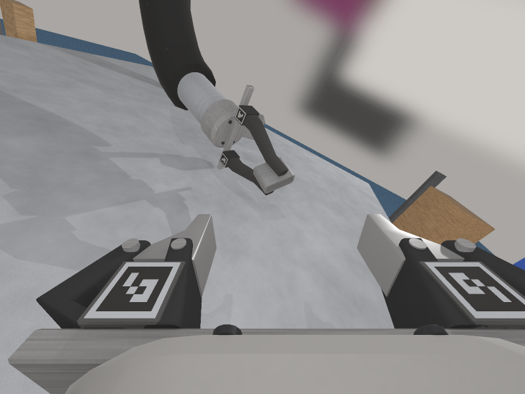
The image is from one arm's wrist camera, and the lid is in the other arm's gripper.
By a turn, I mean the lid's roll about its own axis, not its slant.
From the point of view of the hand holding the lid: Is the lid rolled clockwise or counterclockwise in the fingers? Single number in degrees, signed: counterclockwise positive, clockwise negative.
-27
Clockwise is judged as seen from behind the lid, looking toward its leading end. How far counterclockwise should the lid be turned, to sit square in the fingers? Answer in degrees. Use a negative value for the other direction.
27
